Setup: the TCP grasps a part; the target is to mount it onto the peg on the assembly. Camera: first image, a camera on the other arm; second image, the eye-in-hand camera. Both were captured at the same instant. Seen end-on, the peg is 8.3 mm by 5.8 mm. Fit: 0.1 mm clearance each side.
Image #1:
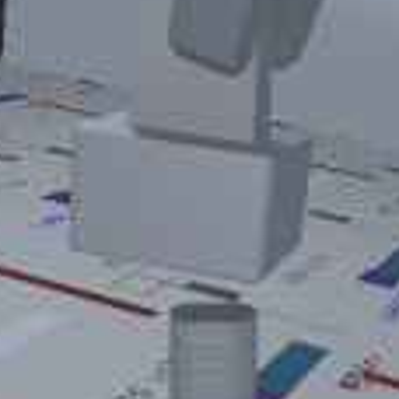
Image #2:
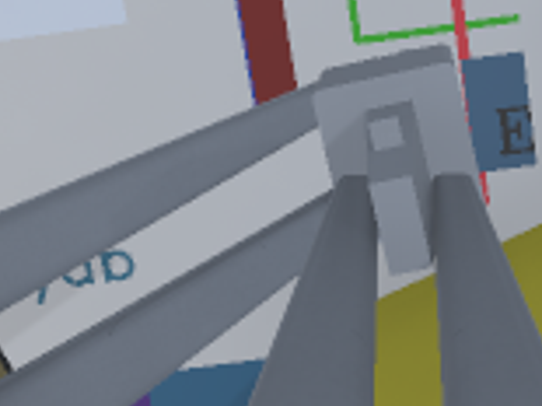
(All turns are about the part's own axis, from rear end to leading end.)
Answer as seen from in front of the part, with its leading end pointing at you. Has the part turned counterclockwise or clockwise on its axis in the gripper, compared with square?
clockwise

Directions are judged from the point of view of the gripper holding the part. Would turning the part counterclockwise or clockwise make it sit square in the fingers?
clockwise
